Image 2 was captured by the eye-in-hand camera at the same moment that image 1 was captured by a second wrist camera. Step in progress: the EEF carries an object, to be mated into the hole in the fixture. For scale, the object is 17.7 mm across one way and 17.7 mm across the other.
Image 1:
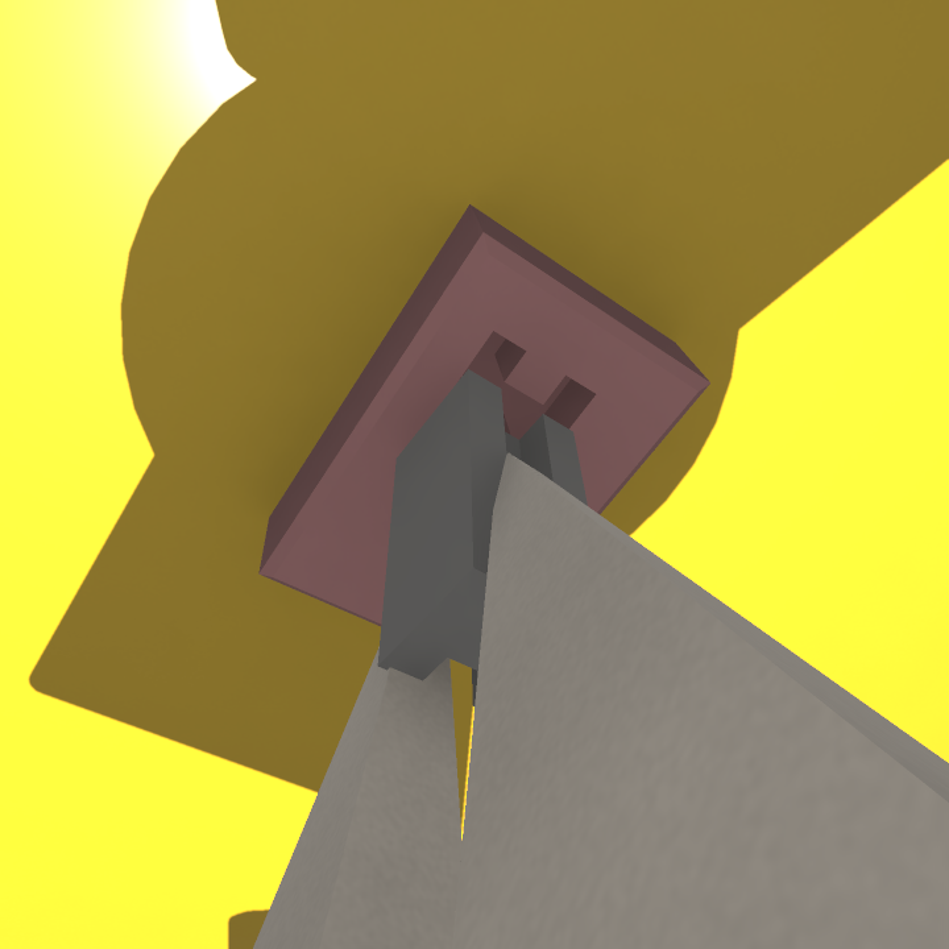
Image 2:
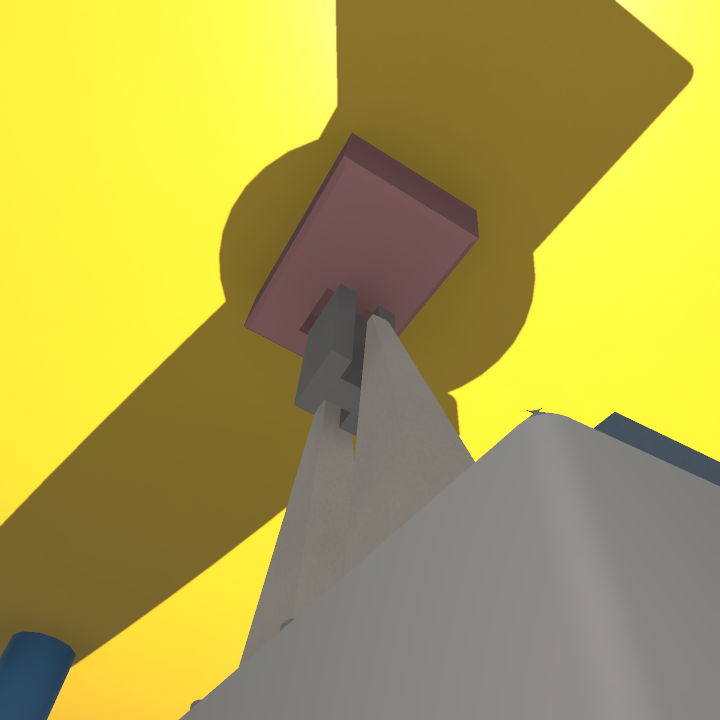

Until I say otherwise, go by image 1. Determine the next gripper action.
Swing the object's tail end 7° right and 6° to the near side, pivoting on its leading end. Move the object 5 mm right and 2 mm to the near side. Then guide it straight in.
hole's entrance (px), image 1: (509, 413)
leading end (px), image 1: (483, 445)
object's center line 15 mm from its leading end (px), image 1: (487, 516)
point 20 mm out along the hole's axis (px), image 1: (533, 486)
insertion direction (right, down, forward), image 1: [-0.11, -0.51, 0.86]
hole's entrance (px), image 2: (339, 324)
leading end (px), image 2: (351, 323)
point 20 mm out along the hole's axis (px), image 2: (329, 367)
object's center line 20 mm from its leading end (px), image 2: (348, 359)
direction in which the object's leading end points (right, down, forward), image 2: [0.03, -0.51, 0.86]
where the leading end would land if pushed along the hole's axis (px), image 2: (352, 315)
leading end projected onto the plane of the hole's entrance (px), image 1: (480, 433)
